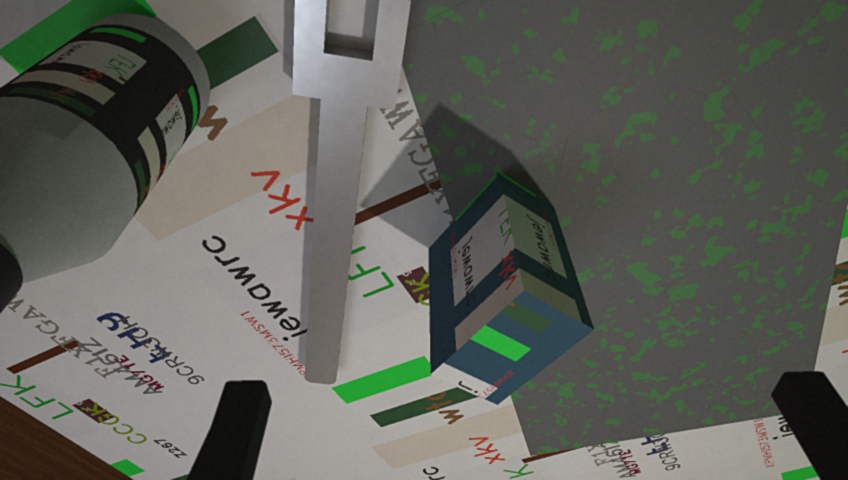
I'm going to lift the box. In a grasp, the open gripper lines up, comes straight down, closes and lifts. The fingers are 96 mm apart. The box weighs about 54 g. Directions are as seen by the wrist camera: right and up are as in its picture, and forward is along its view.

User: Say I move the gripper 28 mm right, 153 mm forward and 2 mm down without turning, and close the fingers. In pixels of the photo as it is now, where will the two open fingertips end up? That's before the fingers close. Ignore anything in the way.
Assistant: (420, 306) and (628, 303)

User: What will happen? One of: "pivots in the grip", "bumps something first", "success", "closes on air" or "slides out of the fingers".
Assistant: success

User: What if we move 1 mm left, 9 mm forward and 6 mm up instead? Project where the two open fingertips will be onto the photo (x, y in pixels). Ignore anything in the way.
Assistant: (274, 350) and (741, 342)
